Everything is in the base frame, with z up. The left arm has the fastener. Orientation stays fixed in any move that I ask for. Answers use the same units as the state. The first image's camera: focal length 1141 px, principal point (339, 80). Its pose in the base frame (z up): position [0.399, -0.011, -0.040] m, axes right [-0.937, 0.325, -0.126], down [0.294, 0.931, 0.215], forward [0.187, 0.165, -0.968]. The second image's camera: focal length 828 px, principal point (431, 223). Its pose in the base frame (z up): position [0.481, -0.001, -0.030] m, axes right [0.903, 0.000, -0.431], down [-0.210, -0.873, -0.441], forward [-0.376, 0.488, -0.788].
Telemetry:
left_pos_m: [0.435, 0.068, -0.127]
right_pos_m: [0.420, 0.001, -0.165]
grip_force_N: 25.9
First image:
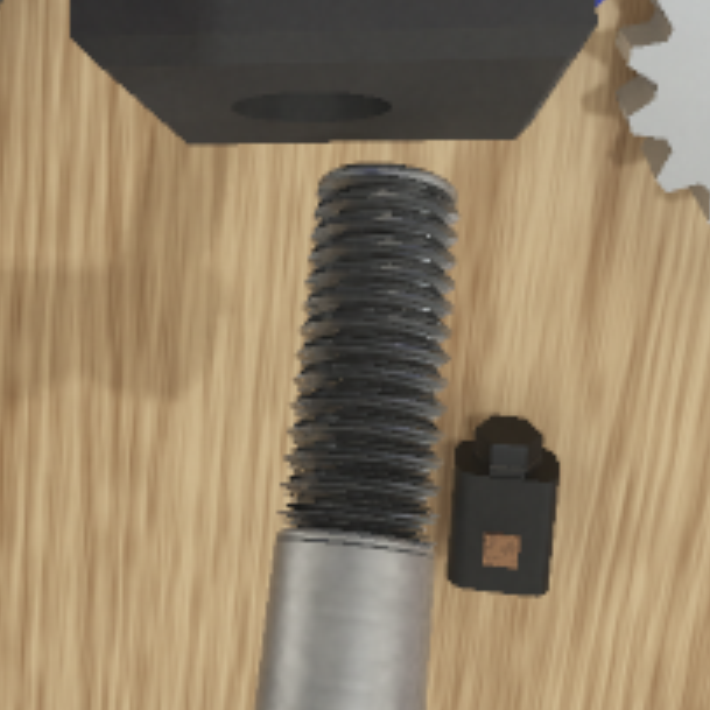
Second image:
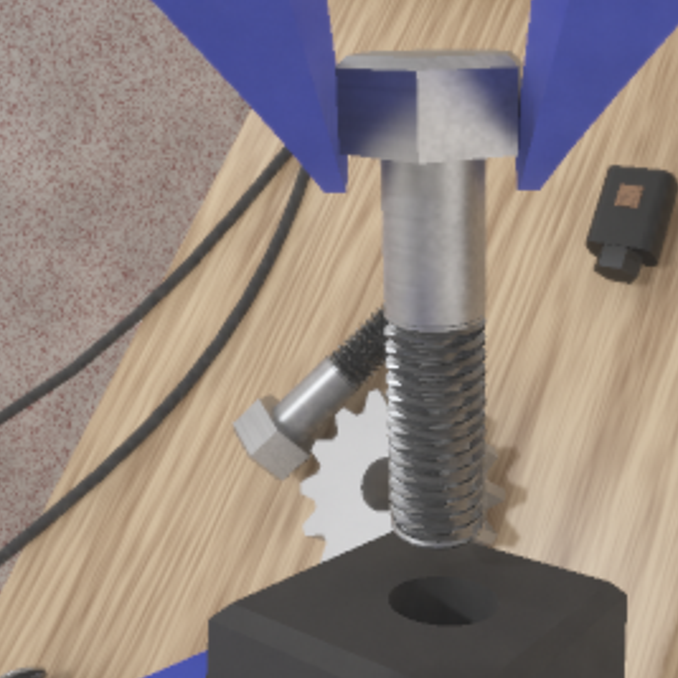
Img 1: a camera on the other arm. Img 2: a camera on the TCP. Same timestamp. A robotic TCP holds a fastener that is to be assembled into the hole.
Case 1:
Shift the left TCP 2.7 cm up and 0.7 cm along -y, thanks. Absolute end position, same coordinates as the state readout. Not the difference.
[0.435, 0.061, -0.100]
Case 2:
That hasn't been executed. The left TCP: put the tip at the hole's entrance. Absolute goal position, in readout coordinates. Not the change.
[0.439, 0.056, -0.121]
